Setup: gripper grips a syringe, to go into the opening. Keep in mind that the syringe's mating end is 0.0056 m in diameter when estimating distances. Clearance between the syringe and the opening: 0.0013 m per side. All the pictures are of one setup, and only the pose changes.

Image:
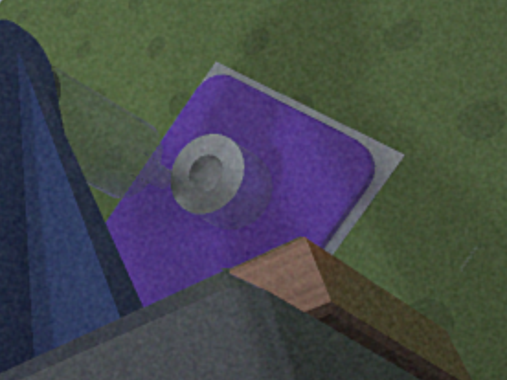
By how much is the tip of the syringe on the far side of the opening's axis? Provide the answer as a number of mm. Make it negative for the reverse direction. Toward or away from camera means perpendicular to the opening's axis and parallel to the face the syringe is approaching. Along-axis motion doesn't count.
+7.8
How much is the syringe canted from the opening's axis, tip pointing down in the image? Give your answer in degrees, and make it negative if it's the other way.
0
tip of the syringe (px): (164, 178)
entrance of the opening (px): (205, 173)
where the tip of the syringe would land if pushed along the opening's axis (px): (167, 180)

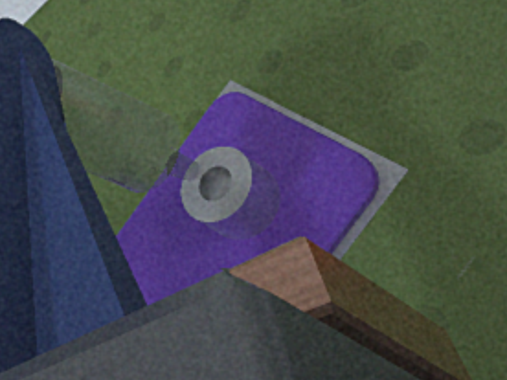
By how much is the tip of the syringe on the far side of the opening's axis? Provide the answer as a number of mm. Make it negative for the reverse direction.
-0.9
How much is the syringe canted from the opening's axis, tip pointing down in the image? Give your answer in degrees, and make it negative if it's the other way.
-7
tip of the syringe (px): (191, 171)
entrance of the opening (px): (215, 183)
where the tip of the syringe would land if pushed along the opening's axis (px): (216, 187)

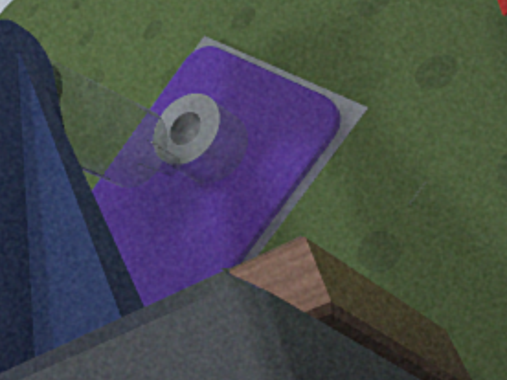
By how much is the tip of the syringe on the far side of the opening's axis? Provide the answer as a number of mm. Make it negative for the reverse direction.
-3.6
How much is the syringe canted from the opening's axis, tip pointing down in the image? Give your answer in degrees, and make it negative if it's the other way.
-6
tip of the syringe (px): (172, 165)
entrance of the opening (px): (185, 128)
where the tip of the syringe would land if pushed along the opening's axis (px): (173, 166)
